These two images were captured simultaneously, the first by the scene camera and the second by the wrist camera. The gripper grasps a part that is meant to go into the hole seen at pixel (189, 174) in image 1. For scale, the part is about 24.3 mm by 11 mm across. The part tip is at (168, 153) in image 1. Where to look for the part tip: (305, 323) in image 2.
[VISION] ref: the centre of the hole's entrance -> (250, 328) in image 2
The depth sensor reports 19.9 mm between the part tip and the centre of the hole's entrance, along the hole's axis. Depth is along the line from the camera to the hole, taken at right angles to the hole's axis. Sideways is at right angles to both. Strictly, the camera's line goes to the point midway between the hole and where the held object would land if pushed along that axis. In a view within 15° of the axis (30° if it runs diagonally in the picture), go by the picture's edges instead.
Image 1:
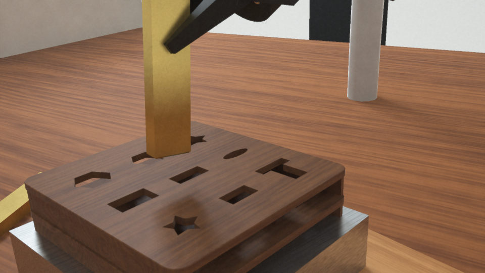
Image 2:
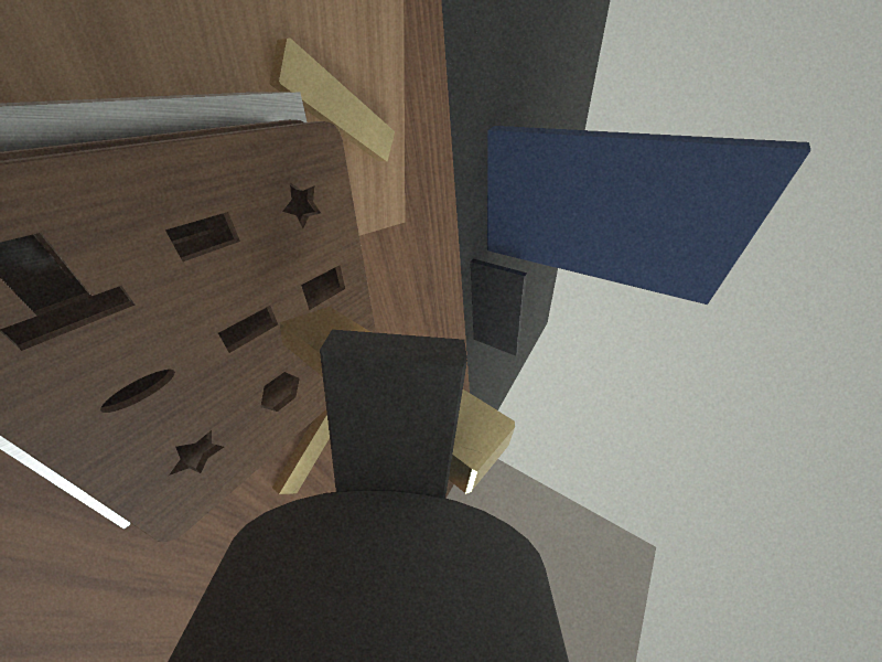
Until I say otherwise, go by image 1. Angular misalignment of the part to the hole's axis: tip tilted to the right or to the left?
Left
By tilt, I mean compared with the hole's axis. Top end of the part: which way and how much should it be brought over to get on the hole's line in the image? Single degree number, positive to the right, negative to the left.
-4°
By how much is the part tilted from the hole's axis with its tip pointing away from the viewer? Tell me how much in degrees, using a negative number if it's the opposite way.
-5
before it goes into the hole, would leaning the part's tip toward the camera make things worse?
yes
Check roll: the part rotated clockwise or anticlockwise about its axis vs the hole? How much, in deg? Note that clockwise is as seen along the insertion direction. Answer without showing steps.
Clockwise, 10 degrees
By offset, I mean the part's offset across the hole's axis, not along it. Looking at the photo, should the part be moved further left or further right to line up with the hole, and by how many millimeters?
Further right, 11.4 mm
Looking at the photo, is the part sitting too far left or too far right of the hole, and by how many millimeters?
Too far left, 11.4 mm
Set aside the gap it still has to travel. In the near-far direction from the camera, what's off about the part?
It's too near the camera.
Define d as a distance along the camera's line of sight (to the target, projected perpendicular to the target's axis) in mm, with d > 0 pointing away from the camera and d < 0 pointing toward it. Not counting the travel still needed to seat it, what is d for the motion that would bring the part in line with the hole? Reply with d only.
10.4
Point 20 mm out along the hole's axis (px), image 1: (186, 145)
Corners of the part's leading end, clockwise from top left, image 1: (148, 155), (181, 149), (188, 152), (155, 158)
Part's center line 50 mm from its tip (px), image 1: (167, 71)
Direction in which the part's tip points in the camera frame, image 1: [-0.02, 0.96, 0.27]
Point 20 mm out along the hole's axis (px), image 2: (277, 343)
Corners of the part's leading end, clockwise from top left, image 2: (280, 322), (326, 308), (327, 324), (283, 340)
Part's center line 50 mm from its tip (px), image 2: (379, 375)
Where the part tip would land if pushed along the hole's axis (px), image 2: (279, 310)
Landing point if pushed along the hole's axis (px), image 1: (171, 183)
